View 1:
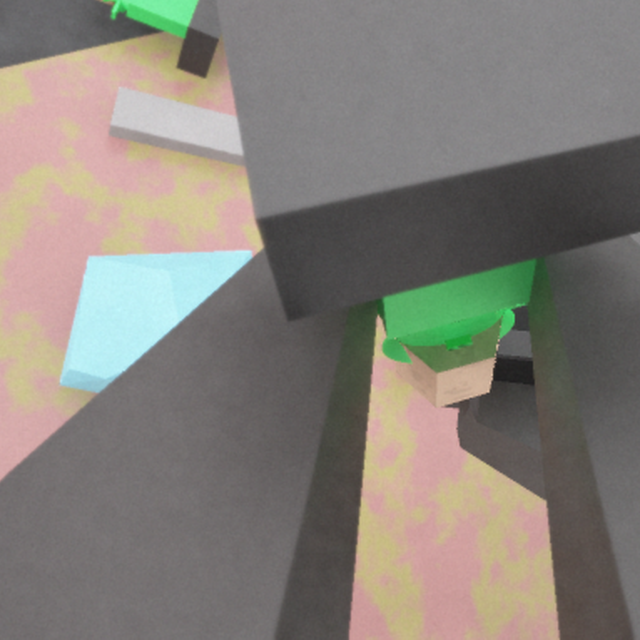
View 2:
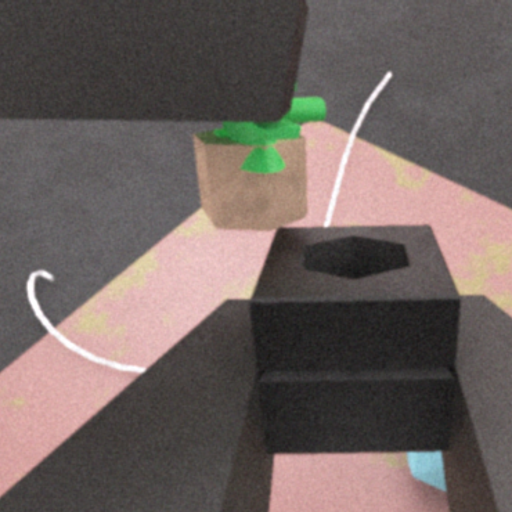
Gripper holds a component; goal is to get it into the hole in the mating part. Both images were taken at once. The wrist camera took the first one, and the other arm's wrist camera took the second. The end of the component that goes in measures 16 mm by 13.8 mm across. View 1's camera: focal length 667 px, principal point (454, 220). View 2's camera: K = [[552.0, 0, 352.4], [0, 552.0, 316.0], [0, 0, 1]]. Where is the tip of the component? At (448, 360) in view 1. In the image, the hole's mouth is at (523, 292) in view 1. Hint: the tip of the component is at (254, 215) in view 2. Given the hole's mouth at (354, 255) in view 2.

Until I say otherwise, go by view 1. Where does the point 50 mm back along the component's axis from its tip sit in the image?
(459, 104)
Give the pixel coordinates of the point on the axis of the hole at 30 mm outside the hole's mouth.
(544, 170)
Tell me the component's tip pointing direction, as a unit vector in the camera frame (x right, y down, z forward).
[-0.03, 0.63, 0.77]
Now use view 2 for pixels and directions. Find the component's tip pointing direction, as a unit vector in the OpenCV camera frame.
[-0.01, 0.88, 0.47]
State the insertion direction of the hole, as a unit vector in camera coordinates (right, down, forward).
[0.02, 0.89, 0.46]
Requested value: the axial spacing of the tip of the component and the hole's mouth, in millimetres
2.5 mm
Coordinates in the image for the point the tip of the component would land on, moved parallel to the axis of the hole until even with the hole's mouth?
(256, 231)
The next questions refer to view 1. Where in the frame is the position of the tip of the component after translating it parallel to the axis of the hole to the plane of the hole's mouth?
(448, 367)
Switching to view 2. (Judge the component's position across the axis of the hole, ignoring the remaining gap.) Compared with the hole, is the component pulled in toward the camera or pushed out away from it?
Pushed out
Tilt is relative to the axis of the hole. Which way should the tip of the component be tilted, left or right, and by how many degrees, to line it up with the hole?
Right, 1.6 degrees
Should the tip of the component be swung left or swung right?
It should be swung right.
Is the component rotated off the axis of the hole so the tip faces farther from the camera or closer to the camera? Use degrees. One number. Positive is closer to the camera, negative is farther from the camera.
-1.2
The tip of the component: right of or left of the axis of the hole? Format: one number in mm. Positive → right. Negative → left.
-13.5
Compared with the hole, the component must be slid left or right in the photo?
Right
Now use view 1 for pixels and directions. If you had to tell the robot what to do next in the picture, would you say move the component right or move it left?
I'd say move it right.
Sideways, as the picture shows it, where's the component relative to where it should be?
Too far left
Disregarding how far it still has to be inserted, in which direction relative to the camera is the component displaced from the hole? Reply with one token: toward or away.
toward
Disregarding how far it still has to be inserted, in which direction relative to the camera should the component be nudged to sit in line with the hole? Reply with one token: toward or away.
away
